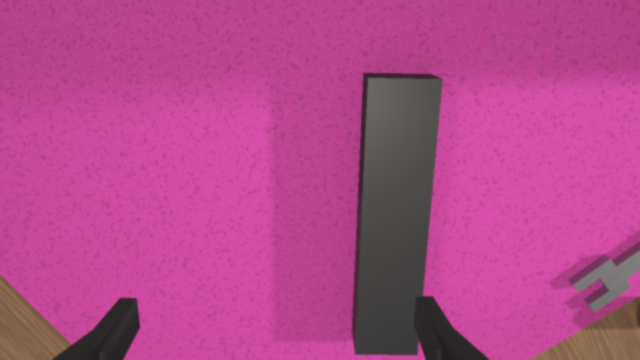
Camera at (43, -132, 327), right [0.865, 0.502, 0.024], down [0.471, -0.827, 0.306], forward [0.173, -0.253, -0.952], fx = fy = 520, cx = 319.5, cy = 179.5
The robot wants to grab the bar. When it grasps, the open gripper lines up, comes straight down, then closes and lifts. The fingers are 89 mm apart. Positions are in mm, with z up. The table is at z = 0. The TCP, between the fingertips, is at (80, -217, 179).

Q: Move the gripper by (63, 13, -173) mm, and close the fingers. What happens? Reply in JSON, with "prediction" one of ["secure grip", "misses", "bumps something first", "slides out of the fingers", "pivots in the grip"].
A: {"prediction": "secure grip"}

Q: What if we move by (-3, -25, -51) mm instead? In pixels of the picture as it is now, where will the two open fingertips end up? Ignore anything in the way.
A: (144, 289) and (353, 288)

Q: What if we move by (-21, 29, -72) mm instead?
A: (173, 148) and (378, 149)

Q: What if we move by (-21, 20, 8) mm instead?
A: (92, 242) and (397, 241)

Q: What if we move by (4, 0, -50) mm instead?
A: (184, 250) and (398, 249)

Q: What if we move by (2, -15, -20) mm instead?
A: (144, 316) and (386, 315)

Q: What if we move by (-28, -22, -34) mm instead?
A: (73, 277) and (305, 276)
